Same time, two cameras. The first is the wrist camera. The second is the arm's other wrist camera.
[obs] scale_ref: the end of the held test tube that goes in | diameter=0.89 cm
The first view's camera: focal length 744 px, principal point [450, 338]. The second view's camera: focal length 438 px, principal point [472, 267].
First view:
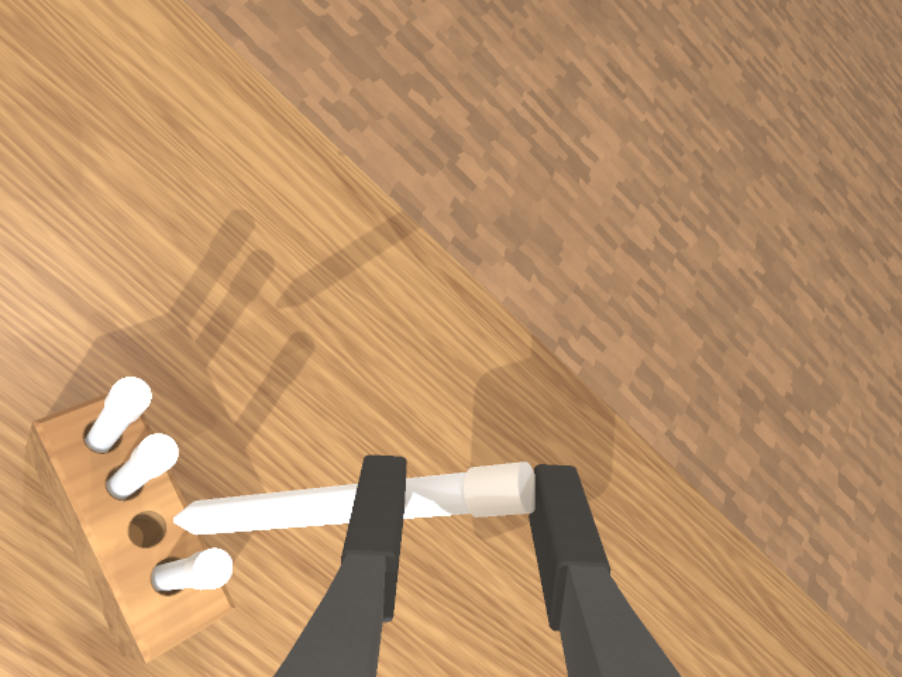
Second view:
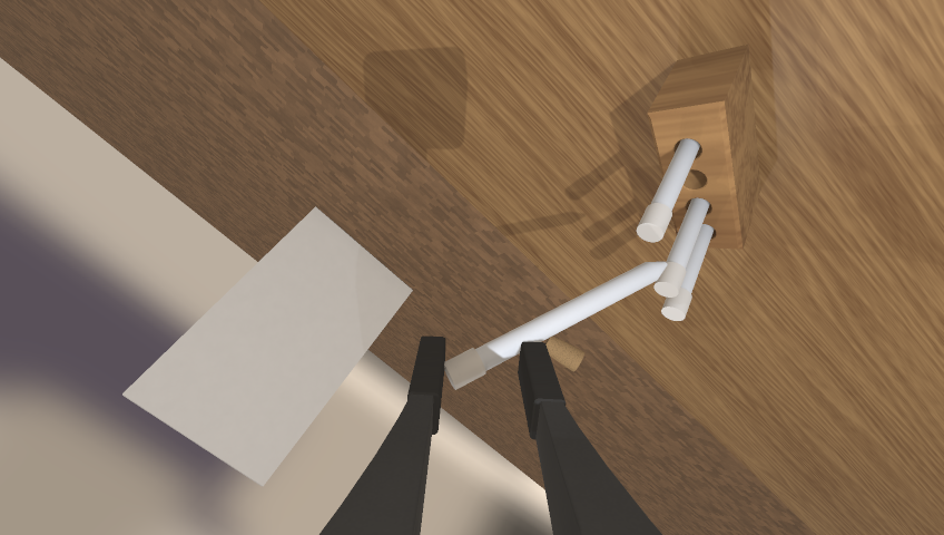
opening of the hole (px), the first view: [148, 528]
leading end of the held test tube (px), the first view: [176, 519]
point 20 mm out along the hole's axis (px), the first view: [159, 523]
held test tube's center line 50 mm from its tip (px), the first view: [325, 505]
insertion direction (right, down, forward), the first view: [-0.51, 0.30, 0.81]
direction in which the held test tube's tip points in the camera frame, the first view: [-0.88, 0.17, 0.44]
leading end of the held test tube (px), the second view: [665, 263]
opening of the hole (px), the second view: [693, 180]
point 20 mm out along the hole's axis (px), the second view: [681, 206]
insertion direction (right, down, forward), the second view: [0.50, -0.72, 0.48]
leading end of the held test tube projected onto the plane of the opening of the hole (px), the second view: [700, 178]
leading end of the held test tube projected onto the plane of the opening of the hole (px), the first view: [139, 536]

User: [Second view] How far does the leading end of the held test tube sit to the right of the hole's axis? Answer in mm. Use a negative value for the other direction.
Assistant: +2.7

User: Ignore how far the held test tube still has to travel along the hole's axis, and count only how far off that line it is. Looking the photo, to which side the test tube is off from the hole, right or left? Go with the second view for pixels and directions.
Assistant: Right

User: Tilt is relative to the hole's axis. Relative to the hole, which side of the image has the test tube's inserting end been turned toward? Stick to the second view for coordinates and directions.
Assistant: Right

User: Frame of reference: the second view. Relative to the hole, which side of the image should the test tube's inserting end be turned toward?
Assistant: Left

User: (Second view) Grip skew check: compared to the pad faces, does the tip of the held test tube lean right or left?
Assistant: right

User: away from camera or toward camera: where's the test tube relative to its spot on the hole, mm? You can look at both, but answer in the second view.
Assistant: toward camera, 2.5 mm

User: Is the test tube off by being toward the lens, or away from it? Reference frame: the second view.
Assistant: Toward the lens, 2.5 mm.

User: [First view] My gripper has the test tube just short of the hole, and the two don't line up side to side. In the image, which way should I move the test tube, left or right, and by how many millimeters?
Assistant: Right, 2.4 mm

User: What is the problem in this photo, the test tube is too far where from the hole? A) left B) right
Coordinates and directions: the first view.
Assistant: A

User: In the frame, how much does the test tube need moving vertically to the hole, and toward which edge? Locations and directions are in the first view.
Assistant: 2.8 mm, toward the top edge
